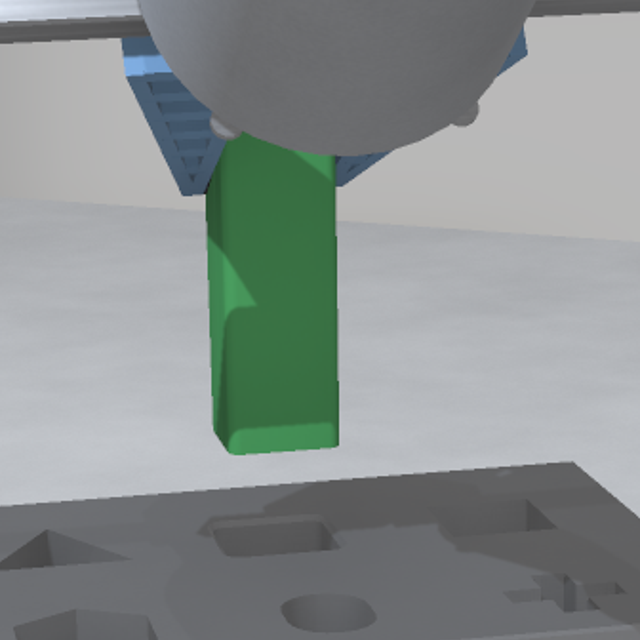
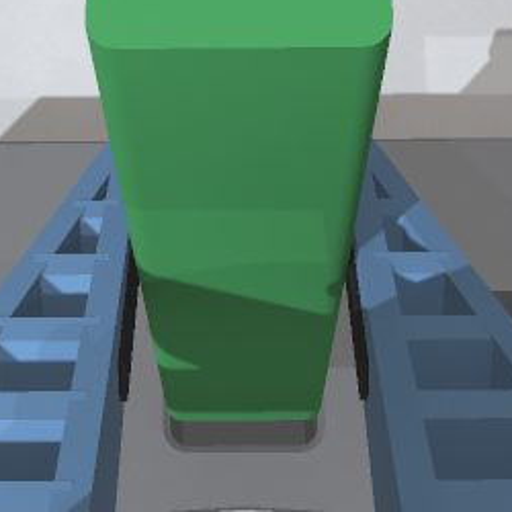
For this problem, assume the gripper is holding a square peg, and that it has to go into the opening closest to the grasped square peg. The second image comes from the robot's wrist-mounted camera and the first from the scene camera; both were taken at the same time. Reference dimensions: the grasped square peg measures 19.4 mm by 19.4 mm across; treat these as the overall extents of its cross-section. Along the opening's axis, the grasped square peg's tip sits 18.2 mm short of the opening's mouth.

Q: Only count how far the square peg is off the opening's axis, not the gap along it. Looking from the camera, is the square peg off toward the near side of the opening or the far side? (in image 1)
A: Near side

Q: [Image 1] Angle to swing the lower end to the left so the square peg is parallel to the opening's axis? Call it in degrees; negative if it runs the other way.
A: 0
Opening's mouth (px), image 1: [276, 535]
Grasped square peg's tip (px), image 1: [275, 437]
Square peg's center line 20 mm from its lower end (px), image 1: [272, 324]
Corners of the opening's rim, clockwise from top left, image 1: [210, 523], [320, 514], [344, 547], [230, 556]
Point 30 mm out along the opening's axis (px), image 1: [272, 369]
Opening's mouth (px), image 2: [243, 363]
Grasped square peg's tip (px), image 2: [242, 336]
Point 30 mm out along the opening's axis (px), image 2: [242, 300]
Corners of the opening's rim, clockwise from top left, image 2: [172, 288], [311, 287], [319, 444], [169, 444]
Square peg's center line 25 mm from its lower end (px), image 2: [242, 276]
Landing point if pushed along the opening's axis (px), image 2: [243, 372]
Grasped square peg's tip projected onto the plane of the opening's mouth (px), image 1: [277, 537]
